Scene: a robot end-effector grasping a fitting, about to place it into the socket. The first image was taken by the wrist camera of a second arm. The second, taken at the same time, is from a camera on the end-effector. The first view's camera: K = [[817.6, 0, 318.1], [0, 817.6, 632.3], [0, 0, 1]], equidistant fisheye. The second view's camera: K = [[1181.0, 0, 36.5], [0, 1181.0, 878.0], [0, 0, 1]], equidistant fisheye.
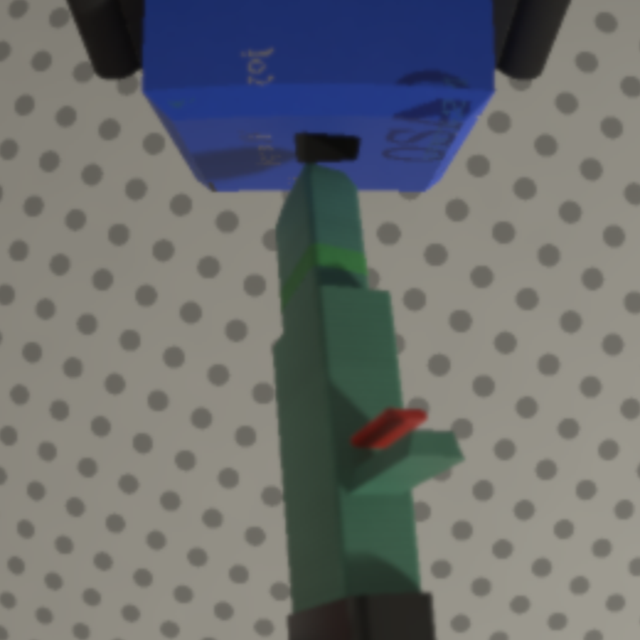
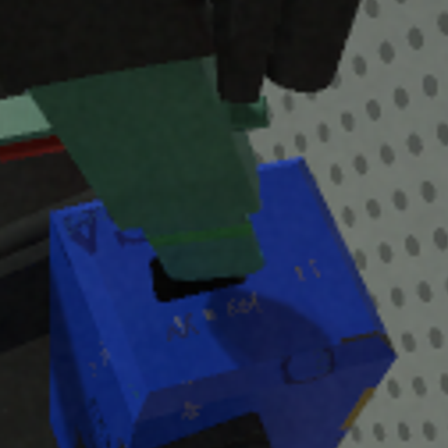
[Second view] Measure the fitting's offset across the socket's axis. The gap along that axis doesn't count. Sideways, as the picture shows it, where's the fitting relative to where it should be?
Too far right
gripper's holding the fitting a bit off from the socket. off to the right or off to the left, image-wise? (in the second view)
to the right
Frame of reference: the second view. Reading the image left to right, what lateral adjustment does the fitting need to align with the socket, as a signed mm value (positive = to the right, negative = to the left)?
-2.0 mm
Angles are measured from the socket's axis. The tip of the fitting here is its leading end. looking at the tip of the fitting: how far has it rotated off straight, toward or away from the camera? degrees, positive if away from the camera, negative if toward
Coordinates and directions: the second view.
+6.9°
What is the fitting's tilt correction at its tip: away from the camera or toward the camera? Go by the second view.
The tip needs 6.9° toward the camera.
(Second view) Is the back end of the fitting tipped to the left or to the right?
left
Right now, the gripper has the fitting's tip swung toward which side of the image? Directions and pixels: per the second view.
Right
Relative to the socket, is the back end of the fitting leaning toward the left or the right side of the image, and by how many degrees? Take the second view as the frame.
Toward the left side, 18.9 degrees
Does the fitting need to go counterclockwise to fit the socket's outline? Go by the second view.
Yes
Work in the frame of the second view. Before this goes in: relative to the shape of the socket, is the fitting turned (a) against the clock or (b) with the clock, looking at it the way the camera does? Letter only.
b
